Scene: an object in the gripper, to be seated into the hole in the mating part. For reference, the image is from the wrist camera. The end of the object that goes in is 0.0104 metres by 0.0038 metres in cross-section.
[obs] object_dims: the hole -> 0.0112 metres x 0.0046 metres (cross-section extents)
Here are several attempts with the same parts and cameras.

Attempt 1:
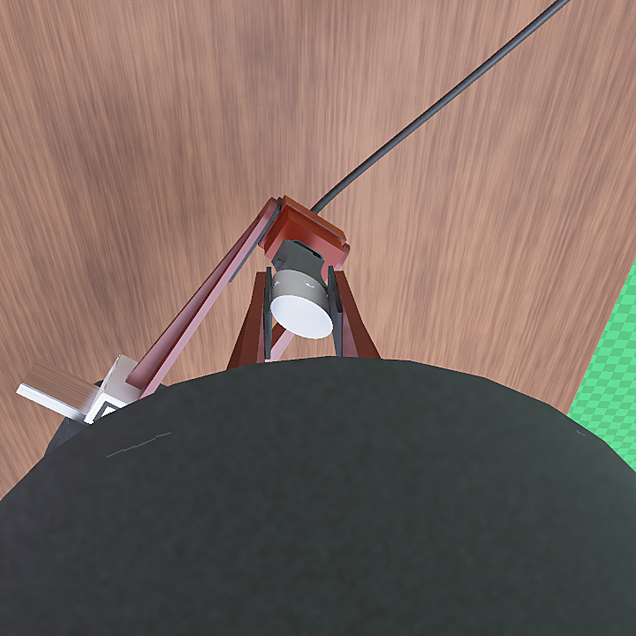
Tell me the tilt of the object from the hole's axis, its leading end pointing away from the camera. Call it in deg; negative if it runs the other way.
1.2

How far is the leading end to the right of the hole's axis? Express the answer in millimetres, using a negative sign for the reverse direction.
-2.1

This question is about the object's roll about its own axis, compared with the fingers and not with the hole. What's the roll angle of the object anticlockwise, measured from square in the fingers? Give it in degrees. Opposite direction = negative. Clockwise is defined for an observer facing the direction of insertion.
-29.9

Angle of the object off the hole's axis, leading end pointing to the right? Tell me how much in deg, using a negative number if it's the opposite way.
1.7

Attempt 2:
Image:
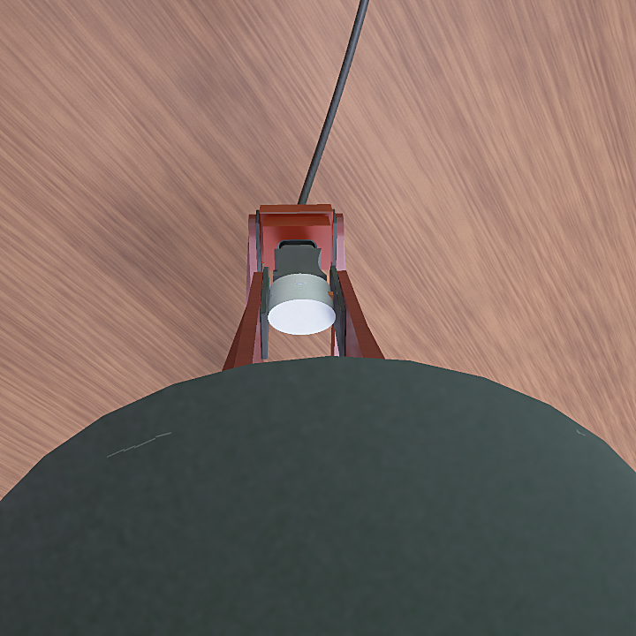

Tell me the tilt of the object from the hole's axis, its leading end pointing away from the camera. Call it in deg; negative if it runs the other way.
0.0

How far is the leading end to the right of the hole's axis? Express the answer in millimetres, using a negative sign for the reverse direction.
0.0

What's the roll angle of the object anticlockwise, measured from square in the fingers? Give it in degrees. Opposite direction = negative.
0.0

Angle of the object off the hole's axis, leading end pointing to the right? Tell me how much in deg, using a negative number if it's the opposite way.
0.0

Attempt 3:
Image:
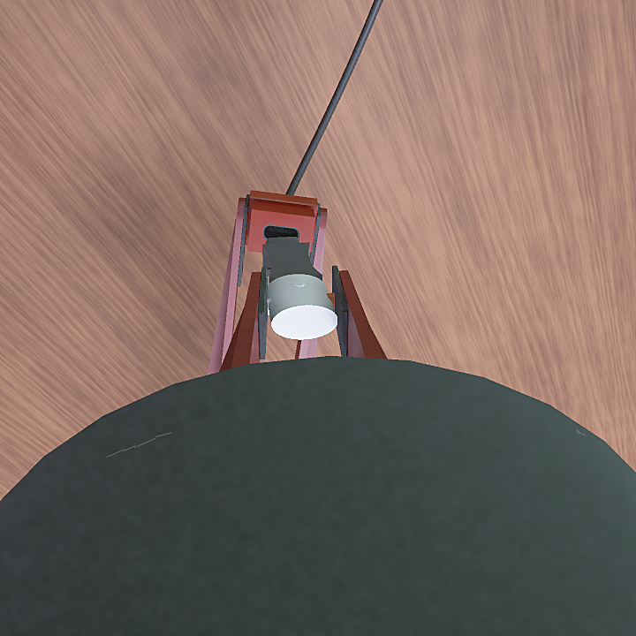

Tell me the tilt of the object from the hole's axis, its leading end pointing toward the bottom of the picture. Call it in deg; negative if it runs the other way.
-4.3

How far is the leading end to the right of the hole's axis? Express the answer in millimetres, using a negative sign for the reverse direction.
0.6

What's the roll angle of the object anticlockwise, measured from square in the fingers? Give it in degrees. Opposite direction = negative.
-0.2

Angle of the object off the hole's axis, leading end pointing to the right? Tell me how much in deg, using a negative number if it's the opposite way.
-5.4

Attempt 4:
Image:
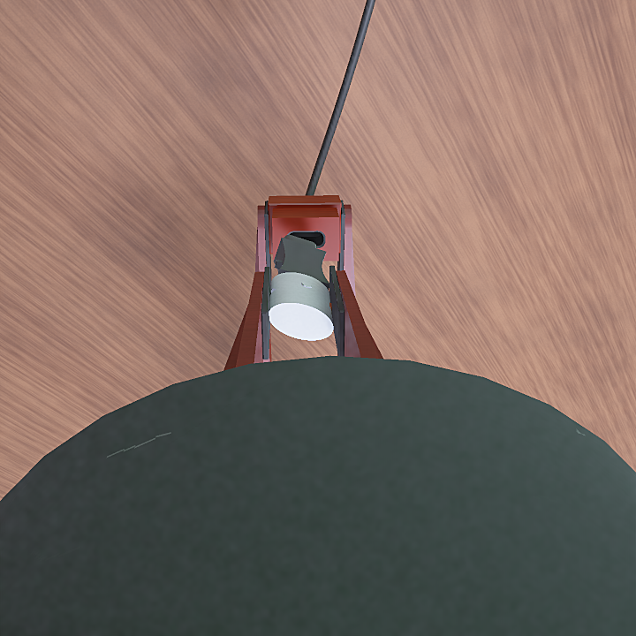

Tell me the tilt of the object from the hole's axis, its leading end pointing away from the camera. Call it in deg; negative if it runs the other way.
-2.3

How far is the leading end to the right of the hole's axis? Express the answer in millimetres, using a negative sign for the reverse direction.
-2.0

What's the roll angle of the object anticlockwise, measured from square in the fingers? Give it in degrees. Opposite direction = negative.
-19.0

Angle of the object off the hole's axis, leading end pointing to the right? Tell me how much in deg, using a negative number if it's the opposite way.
0.8

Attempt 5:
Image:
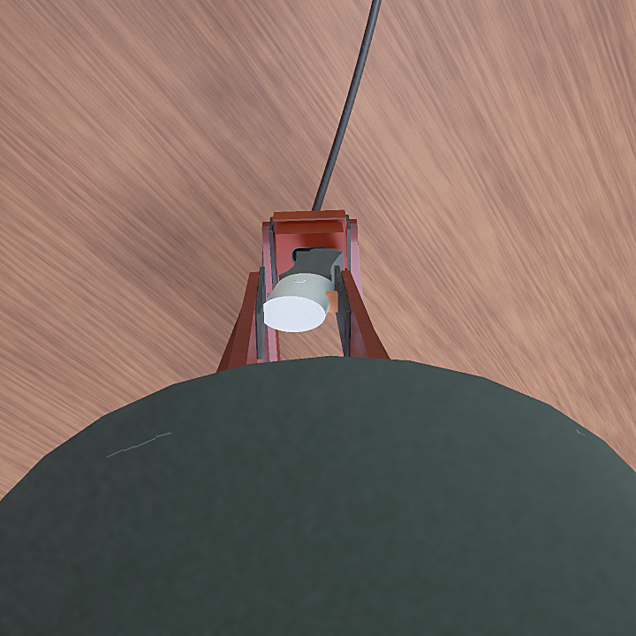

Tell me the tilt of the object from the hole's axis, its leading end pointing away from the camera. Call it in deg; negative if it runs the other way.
2.4

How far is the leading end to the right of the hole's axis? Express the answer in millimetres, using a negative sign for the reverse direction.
4.6

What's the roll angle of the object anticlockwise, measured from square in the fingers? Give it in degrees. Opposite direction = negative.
2.1

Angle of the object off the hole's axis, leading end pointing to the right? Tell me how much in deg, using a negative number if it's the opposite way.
9.5

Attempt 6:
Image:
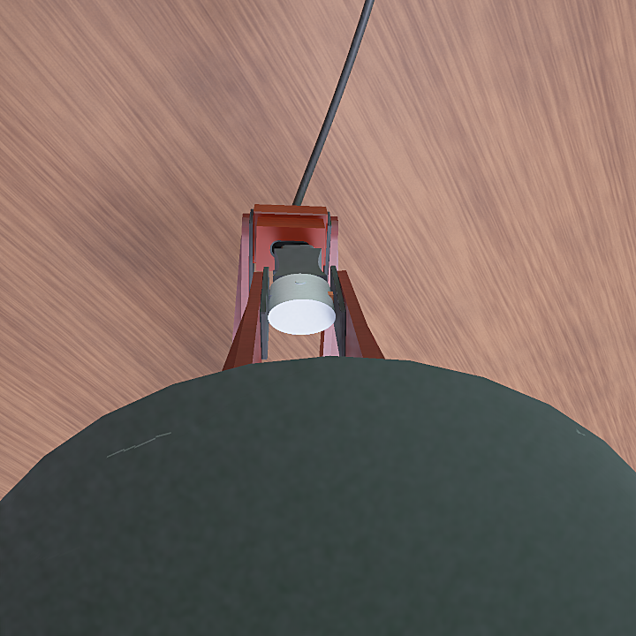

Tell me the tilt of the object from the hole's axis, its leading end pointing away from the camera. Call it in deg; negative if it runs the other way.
0.0

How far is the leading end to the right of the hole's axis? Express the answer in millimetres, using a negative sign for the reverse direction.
2.1

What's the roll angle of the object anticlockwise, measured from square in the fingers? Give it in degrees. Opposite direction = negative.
0.0

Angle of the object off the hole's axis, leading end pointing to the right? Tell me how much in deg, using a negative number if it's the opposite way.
0.0

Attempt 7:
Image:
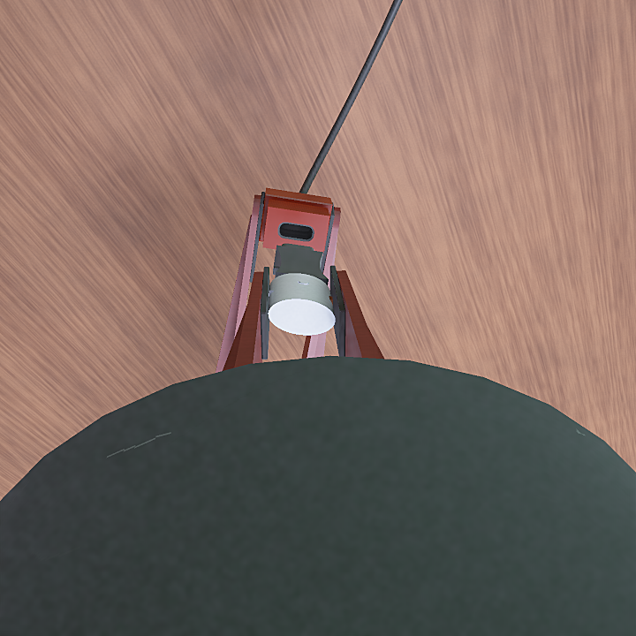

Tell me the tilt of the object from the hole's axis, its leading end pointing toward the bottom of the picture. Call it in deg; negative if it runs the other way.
-0.1

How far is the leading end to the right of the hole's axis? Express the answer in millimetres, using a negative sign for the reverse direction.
0.0

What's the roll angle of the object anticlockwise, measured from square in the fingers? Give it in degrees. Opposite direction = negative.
-9.5

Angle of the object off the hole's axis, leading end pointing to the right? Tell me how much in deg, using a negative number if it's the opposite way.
0.0
